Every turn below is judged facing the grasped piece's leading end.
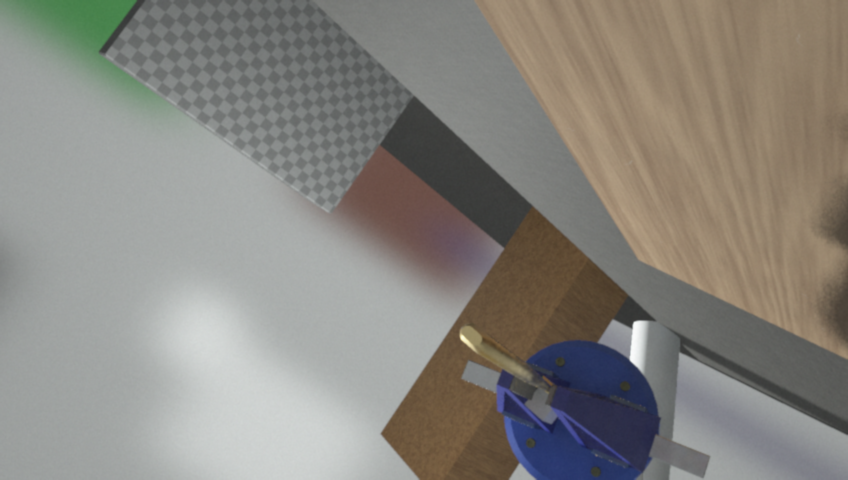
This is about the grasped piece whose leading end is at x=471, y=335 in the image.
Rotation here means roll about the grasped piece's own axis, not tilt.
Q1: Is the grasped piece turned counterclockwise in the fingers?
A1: No
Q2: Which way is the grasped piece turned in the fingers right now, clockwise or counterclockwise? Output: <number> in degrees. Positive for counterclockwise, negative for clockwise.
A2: -19.4
